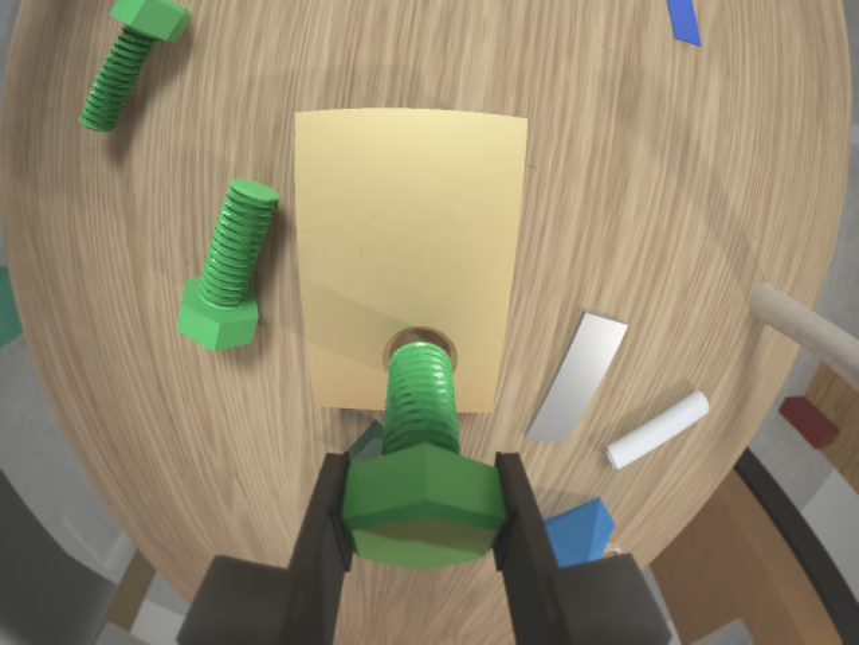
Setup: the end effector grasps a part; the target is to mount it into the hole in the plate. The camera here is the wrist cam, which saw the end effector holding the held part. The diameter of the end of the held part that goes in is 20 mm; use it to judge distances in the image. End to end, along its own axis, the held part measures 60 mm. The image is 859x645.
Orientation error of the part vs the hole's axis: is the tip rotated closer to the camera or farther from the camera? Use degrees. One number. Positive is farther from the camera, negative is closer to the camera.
-8

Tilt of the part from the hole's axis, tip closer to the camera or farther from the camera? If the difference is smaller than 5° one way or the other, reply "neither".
closer

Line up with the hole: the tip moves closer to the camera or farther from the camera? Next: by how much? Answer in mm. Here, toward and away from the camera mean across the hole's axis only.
0.1 mm farther

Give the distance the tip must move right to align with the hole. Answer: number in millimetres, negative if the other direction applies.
0.0
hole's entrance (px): x=420, y=360
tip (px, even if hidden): x=420, y=365
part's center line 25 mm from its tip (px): x=421, y=424
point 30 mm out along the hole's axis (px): x=419, y=420
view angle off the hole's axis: 31°
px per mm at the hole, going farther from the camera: 2.6
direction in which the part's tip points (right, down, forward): [-0.03, -0.53, 0.85]
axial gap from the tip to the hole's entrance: 3.4 mm
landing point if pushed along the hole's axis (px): x=420, y=360
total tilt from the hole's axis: 8°
